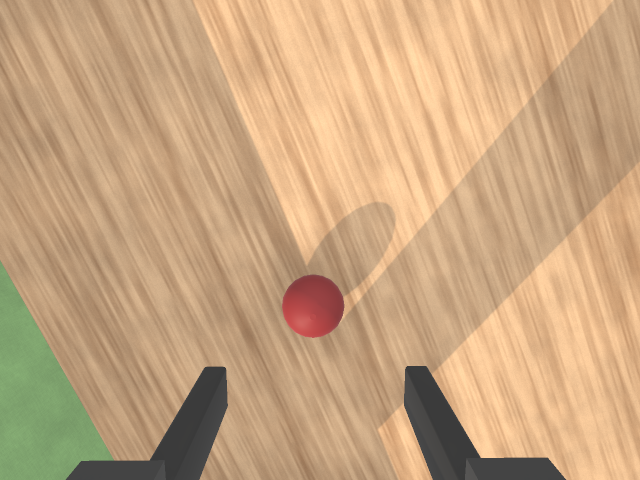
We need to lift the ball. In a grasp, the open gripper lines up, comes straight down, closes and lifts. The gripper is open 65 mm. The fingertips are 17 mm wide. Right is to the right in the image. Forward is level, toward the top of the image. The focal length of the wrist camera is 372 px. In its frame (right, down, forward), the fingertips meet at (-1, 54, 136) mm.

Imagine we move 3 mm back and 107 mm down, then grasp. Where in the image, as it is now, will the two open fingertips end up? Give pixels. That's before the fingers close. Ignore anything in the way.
(265, 301) and (365, 301)

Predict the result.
It slips out of the fingers as they lift.
